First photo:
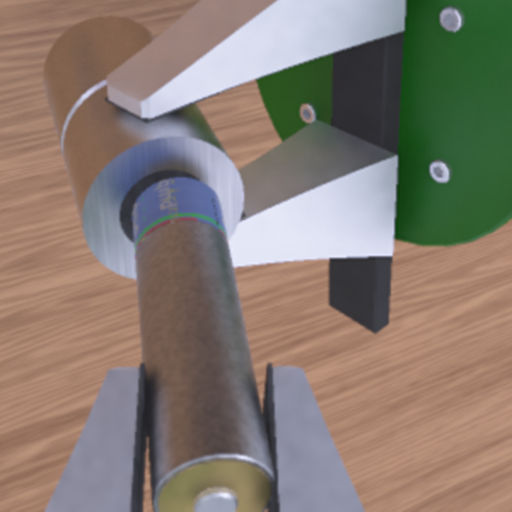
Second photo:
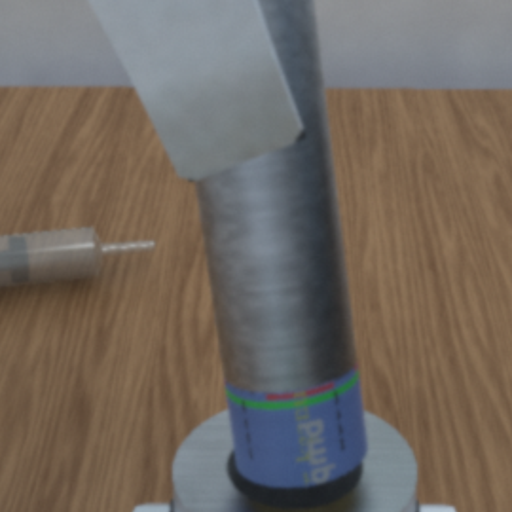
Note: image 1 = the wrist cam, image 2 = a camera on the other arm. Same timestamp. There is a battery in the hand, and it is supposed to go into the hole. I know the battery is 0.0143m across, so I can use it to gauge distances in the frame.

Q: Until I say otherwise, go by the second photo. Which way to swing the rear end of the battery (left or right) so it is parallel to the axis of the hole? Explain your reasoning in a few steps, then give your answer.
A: Tip at [302, 456]
30 mm back along its center line: [266, 186]
If it were straight, that would be at [304, 198]
The difference has a component of 38.7 px left
At about 9.99 px/mm, that's 38.7 / 9.99 = 3.9 mm
Its rear end leans asin(3.9 / 30) = 7° that way, so its tip points right
=> Right

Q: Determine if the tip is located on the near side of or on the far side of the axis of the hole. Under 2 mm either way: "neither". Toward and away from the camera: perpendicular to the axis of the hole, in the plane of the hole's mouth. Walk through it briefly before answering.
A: The second photo: tip at [302, 456], hole at [295, 464]
The first photo: tip at [177, 211], hole at [165, 210]
Let g be the gap along the axis, d the offset away from the second photo's camera, and s the offset to the right in the second photo
s ≈ 0.8 mm
In the second photo it looks 0.8 mm out along the axis: 0.81 g + 0.59 d = 0.8
In the first photo it looks 1.7 mm across the axis (right is positive): -0.96 d + 0.29 s = 1.7
Solving: g = 2.1 mm, d = -1.5 mm
=> neither

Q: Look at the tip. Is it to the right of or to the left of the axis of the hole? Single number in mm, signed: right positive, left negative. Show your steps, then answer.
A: Tip at [302, 456], hole at [295, 464]
Gap along the axis ≈ 2.1 mm
Pushed straight in, it lands at [302, 472]
Its miss has a component of 7.2 px right
Scale that way ≈ 9.14 px/mm
Offset = 7.2 / 9.14 = 0.8 mm
=> 0.8

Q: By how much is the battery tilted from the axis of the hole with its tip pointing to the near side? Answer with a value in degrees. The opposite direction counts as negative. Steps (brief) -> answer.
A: If it were straight, the battery would be seen about 54° from end-on
It's seen about 63° from end-on
Its rear end leans 63 - 54 = 9° to the far side, so its tip points to the near side
=> 9
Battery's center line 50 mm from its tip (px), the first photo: [215, 498]
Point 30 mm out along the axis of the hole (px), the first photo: [216, 328]
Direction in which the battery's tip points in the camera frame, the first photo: [-0.14, -0.50, 0.85]
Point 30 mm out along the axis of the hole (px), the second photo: [296, 212]
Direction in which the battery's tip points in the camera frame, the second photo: [0.12, 0.97, 0.19]
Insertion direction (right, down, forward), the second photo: [-0.01, 0.94, 0.34]
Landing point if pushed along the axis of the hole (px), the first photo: [173, 204]
